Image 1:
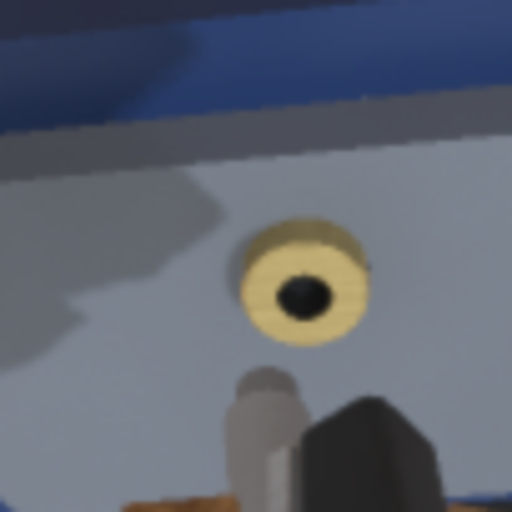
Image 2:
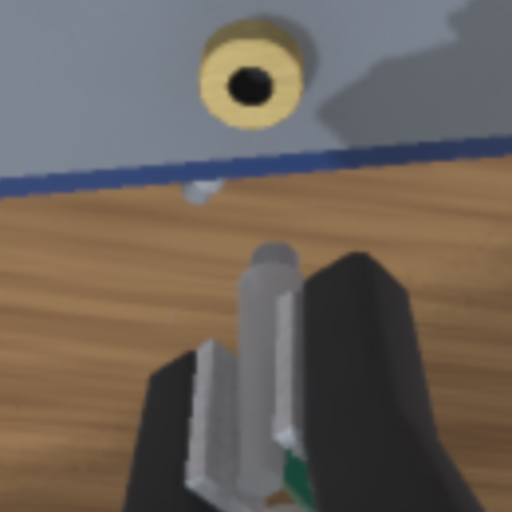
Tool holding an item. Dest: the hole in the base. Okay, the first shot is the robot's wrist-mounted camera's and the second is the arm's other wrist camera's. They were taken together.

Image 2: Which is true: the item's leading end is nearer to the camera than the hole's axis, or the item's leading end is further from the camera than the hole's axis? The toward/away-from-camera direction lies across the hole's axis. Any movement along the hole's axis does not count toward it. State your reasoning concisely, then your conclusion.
Image 2: tip at (275, 259), hole at (250, 87)
Image 1: tip at (267, 390), hole at (305, 298)
Let g be the gap along the axis, d the offset away from image 2's camera, and s the offset to the right in image 2
s ≈ 3.9 mm
In image 2 it looks 19.5 mm out along the axis: 0.54 g + 0.84 d - 0.02 s = 19.5
In image 1 it looks 8.3 mm out along the axis: 0.6 g - 0.8 d - 0.05 s = 8.3
Solving: g = 24.4 mm, d = 7.6 mm
=> Further
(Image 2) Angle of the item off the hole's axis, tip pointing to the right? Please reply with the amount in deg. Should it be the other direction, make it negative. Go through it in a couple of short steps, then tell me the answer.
Tip at (275, 259)
30 mm back along its center line: (260, 461)
If it were straight, that would be at (269, 456)
The difference has a component of 8.4 px to the left
At about 10.02 px/mm, that's 8.4 / 10.02 = 0.8 mm
Its rear end leans asin(0.8 / 30) = 2° that way, so its tip points to the right
=> 2
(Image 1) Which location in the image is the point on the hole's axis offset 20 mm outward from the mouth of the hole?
(304, 424)
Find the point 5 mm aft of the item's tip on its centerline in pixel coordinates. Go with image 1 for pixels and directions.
(267, 426)
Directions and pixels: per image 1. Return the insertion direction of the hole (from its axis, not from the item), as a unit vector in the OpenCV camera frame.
[0.04, -0.71, 0.70]
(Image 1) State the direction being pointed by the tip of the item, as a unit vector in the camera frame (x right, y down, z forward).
[0.01, -0.69, 0.72]
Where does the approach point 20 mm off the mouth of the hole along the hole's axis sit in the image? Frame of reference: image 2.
(244, 183)
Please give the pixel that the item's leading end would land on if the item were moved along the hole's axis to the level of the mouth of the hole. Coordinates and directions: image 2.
(278, 138)
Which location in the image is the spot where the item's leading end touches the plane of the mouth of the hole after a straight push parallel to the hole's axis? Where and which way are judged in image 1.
(271, 236)
